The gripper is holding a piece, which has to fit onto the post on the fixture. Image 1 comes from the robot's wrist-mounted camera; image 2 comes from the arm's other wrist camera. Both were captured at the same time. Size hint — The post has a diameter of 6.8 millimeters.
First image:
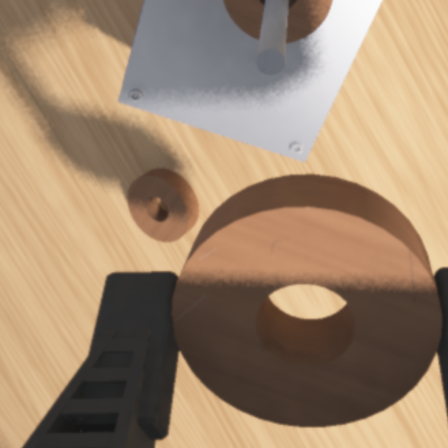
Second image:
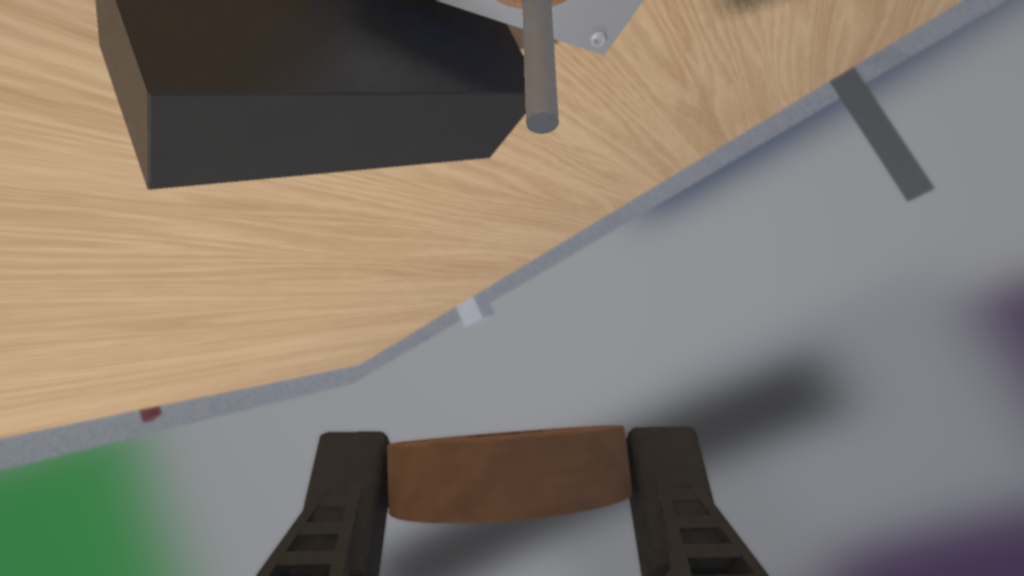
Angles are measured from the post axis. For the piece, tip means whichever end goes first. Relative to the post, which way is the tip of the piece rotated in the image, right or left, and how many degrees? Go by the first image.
Right, 4 degrees

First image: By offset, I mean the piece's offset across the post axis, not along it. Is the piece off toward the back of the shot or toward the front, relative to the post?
Toward the back

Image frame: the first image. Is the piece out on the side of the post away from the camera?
Yes

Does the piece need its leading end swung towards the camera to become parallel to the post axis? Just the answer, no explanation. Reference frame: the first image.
Yes

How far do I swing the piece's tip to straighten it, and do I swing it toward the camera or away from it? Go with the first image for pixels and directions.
9°, toward the camera
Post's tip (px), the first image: (270, 62)
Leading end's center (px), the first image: (309, 282)
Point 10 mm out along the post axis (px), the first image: (268, 81)
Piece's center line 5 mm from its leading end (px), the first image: (307, 304)
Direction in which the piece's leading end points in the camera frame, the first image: [0.05, -0.35, 0.94]
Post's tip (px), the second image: (542, 123)
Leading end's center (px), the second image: (506, 433)
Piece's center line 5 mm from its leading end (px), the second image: (508, 468)
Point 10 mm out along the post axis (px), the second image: (544, 163)
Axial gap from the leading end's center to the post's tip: 63 mm
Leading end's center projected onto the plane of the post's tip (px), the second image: (502, 102)
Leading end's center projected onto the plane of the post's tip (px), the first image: (305, 85)
